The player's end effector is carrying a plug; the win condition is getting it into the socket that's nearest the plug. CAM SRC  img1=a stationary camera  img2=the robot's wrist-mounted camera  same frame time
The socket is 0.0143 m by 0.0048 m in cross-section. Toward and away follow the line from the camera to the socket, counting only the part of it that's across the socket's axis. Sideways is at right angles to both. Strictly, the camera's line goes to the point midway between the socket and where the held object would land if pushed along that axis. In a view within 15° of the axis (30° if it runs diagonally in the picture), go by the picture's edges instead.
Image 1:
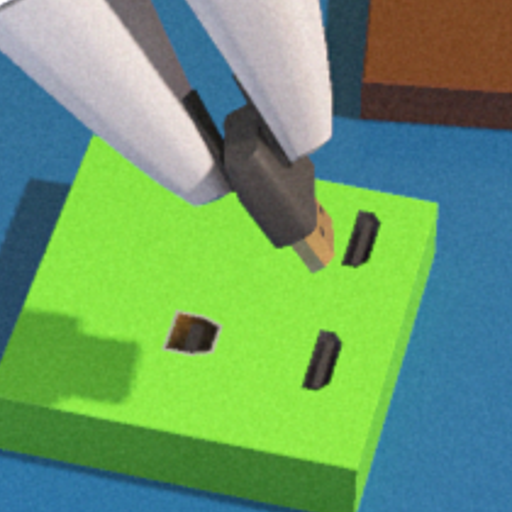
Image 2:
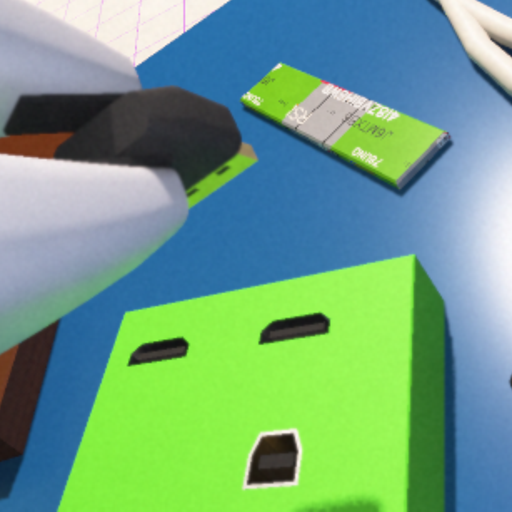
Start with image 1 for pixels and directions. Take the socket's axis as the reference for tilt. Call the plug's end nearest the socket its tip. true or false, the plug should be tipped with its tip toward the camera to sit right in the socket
false

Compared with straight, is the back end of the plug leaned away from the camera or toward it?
Away from the camera

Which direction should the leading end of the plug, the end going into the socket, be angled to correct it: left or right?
left

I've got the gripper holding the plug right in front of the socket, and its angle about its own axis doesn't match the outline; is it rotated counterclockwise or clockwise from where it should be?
It's rotated 18.2° counterclockwise from where it should be.

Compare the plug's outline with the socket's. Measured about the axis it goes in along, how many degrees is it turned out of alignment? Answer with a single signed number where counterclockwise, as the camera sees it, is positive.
+18.2 degrees

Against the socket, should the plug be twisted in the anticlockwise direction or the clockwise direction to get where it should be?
clockwise

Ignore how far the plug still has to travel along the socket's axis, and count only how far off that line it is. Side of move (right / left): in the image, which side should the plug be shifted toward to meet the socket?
Right

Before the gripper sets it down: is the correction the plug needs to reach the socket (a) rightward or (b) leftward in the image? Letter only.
a

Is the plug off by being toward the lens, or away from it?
Toward the lens, 7 mm.
